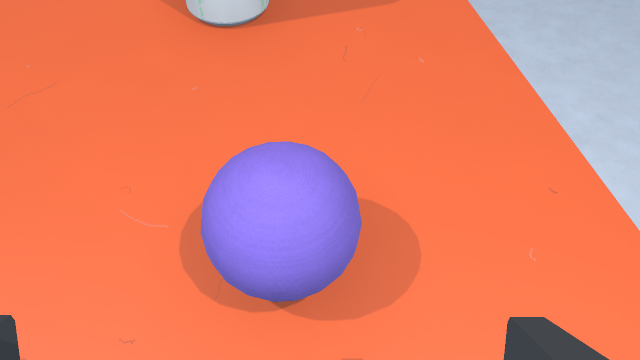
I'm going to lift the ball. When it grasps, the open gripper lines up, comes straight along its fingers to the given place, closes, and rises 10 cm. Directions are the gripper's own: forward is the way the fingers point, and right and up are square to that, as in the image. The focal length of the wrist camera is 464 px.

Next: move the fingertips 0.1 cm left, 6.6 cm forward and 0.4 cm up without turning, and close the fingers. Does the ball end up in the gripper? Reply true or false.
true

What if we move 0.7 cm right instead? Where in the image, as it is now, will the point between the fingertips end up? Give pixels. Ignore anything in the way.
(297, 348)

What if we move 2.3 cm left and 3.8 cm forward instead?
(197, 275)
